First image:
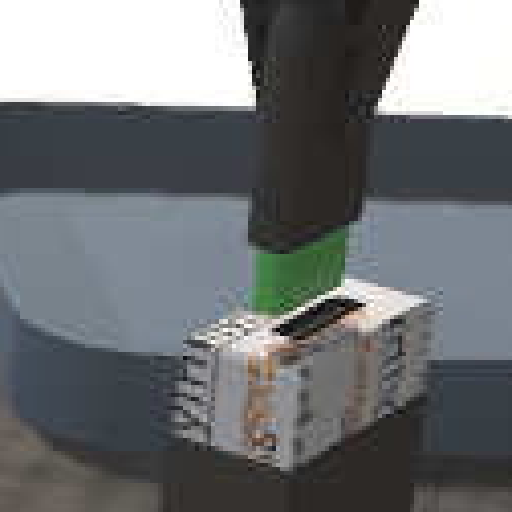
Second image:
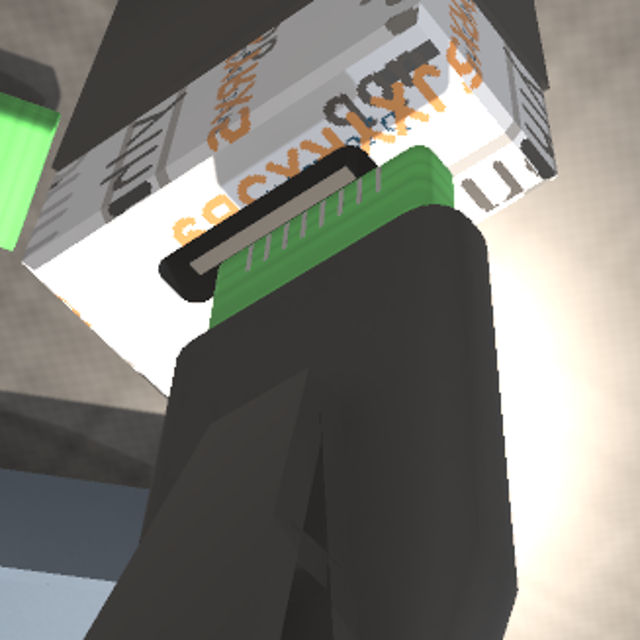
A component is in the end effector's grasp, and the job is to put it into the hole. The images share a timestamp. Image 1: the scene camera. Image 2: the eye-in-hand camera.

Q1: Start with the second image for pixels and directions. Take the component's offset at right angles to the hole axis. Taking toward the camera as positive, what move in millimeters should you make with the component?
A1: -4.5 mm

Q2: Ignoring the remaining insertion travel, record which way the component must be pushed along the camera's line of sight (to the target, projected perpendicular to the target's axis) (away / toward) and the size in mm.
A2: Away, 4.5 mm

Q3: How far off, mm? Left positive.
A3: -5.5 mm
